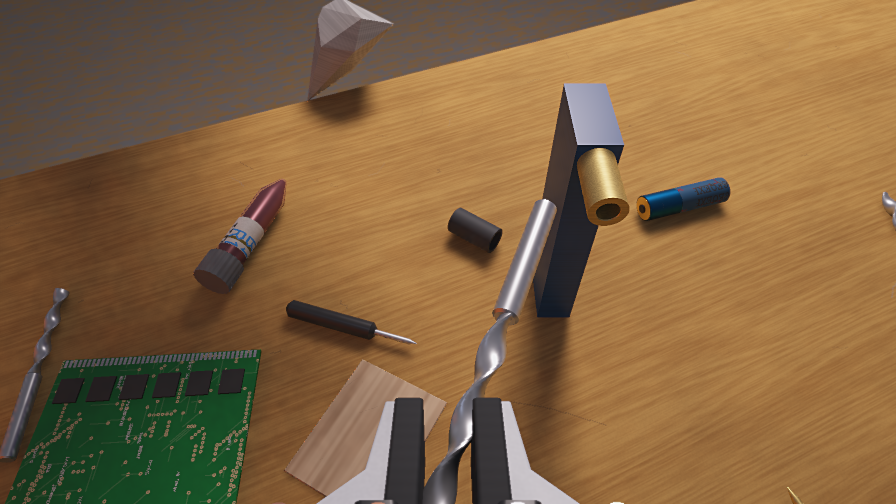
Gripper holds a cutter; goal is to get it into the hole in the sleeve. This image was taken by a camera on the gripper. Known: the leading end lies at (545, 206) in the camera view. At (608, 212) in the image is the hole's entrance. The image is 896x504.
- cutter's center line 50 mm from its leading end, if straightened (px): (571, 377)
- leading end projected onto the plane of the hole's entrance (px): (539, 162)
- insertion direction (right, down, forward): [0.00, -0.78, 0.63]

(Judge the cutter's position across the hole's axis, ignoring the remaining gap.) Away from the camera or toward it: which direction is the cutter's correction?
Away from the camera.

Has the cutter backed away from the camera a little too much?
No
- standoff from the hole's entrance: 18 mm
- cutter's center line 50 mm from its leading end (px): (487, 363)
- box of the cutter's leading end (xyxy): [536, 199, 555, 213]
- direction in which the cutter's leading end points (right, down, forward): [0.35, -0.73, 0.59]

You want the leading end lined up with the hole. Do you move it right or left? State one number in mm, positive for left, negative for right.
-17

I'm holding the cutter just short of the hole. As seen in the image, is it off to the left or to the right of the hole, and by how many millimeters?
To the left, 17 mm
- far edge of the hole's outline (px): (609, 219)

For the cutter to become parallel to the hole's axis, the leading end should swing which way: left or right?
left

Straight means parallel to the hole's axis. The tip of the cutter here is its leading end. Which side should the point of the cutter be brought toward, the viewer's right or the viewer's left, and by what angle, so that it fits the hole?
The viewer's left, 20°
